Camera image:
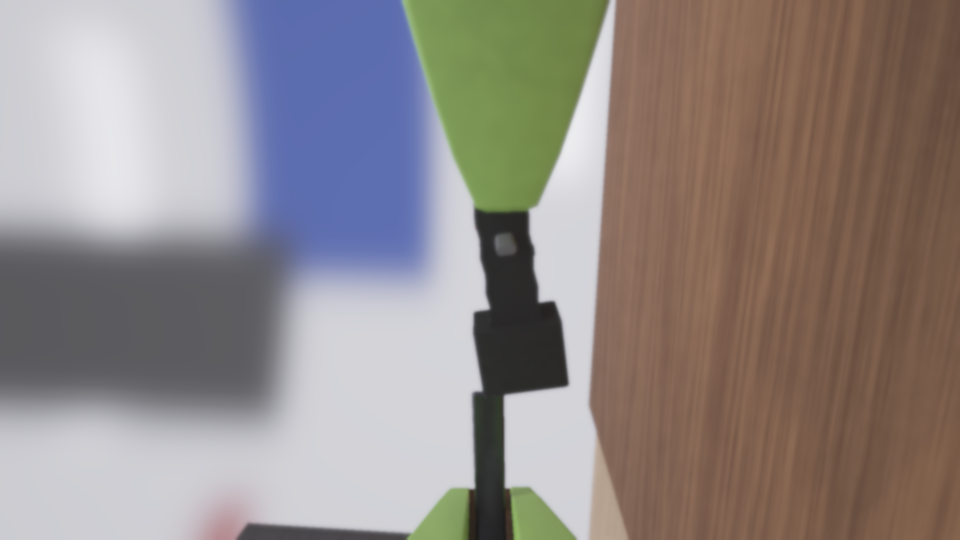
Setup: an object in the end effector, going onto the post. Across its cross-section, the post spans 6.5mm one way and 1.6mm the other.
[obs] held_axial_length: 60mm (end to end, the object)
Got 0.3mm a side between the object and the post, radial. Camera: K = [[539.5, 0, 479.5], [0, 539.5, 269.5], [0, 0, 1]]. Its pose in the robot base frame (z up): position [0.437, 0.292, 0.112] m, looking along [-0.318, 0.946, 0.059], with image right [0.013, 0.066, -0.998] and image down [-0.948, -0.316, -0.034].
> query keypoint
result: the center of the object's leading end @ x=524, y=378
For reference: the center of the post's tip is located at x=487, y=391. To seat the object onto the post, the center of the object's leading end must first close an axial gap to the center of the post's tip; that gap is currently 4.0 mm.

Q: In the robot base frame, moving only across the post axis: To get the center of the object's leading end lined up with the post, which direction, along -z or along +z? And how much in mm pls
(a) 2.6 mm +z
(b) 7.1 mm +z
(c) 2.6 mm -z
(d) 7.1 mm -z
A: b
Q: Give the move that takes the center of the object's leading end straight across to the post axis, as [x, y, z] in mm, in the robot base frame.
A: [-0.3, 1.4, 7.1]
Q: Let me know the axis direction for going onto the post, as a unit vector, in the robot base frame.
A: [-1.00, 0.00, -0.04]
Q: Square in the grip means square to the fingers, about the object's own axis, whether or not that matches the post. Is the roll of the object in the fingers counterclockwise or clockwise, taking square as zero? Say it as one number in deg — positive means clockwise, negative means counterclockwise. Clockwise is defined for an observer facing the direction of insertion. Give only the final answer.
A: 0
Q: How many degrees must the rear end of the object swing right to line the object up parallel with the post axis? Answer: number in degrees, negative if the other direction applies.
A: 7
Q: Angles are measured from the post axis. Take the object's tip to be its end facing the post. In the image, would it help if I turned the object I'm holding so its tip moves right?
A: No
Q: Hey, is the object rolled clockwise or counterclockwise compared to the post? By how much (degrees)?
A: 0°
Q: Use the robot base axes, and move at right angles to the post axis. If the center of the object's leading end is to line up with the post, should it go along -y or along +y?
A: +y
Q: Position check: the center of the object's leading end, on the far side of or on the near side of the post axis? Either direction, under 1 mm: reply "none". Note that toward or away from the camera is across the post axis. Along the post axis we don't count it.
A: Near side
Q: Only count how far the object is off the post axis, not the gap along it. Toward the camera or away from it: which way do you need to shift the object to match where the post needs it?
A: Away
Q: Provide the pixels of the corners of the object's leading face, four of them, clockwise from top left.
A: x=483, y=369, x=561, y=359, x=570, y=387, x=483, y=399
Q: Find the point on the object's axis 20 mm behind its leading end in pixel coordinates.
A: x=510, y=280
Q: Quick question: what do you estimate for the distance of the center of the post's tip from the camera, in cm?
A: 10.9 cm
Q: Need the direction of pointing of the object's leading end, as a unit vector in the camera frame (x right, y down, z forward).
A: [0.15, 0.94, 0.31]
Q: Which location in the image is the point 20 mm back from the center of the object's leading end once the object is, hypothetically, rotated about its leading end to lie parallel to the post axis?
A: x=524, y=279
